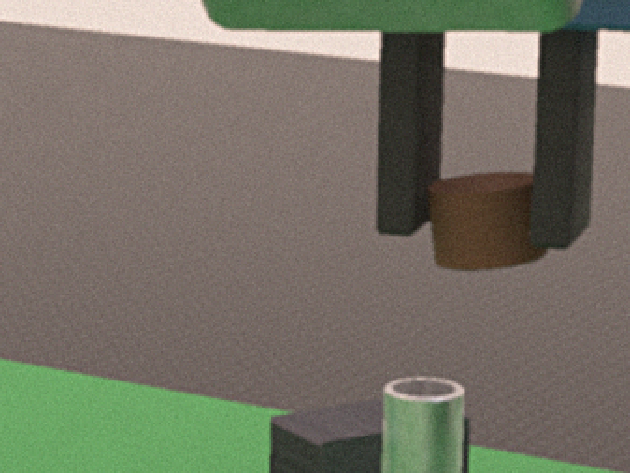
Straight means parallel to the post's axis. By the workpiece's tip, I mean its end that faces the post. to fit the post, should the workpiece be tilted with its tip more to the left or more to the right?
left
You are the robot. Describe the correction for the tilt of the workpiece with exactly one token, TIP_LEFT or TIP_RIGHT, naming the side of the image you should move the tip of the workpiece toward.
TIP_LEFT
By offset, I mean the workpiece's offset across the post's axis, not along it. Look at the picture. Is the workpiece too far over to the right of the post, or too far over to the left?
right
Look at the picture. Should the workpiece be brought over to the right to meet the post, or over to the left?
left
